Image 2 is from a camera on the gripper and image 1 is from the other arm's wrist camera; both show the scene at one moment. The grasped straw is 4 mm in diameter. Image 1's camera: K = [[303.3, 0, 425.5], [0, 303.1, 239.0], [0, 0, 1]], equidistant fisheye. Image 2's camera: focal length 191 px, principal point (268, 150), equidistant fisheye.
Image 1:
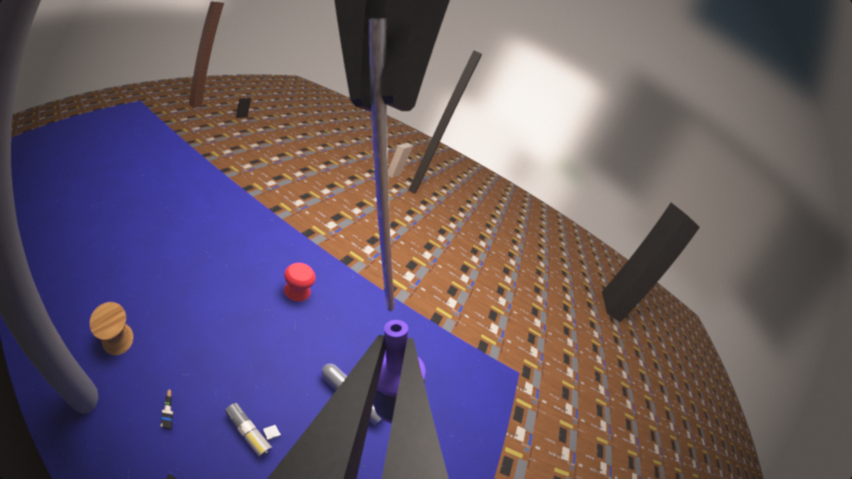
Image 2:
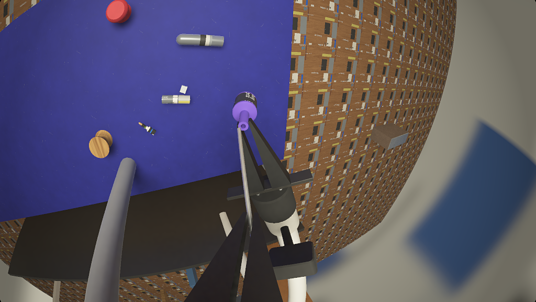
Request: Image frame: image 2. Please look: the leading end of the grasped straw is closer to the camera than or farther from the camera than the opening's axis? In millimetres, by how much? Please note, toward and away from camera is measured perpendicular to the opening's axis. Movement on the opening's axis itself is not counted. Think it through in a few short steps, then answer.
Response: Image 2: leading end at (238, 128), opening at (243, 126)
Image 1: leading end at (390, 307), opening at (396, 328)
Let g be the gap along the axis, d the offset away from image 2's camera, and s the offset to the right in image 2
s ≈ -4.5 mm
In image 2 it looks 3.3 mm out along the axis: 0.5 g + 0.87 d + 0.02 s = 3.3
In image 1 it looks 9.9 mm out along the axis: 0.71 g - 0.58 d - 0.41 s = 9.9
Solving: g = 9.9 mm, d = -1.8 mm
Answer: Closer, 1.8 mm
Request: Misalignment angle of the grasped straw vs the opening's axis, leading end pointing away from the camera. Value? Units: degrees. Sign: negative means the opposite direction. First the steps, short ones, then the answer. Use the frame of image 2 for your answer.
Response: If it were straight, the grasped straw would be seen about 31° from end-on
It's seen about 48° from end-on
Its back end leans 48 - 31 = 17° farther from the camera, so its leading end points closer to the camera
Answer: -17
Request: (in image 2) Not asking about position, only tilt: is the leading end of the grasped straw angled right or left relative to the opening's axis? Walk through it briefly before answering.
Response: Leading end at (238, 128)
50 mm back along its center line: (243, 168)
If it were straight, that would be at (235, 157)
The difference has a component of 9.1 px right
At about 1.09 px/mm, that's 9.1 / 1.09 = 8.3 mm
Its back end leans asin(8.3 / 50) = 10° that way, so its leading end points left
Answer: Left
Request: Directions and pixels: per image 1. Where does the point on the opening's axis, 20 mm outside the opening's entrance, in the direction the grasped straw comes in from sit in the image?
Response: (395, 297)
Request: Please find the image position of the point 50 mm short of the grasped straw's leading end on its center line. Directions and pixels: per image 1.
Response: (384, 236)
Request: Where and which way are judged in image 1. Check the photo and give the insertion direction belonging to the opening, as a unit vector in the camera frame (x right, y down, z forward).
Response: [-0.05, 0.88, 0.47]
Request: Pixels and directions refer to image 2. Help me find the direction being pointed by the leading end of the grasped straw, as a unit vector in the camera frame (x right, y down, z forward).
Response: [-0.17, -0.81, 0.57]
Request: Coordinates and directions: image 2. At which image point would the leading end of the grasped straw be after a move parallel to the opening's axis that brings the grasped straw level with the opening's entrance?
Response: (239, 124)
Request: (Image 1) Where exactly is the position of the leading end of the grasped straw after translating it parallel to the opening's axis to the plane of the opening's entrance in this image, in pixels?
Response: (390, 322)
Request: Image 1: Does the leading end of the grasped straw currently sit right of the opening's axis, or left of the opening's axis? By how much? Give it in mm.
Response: Left, 2.6 mm
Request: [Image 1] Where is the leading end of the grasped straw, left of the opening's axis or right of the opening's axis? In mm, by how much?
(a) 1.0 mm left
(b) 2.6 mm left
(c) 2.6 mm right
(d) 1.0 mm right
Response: b
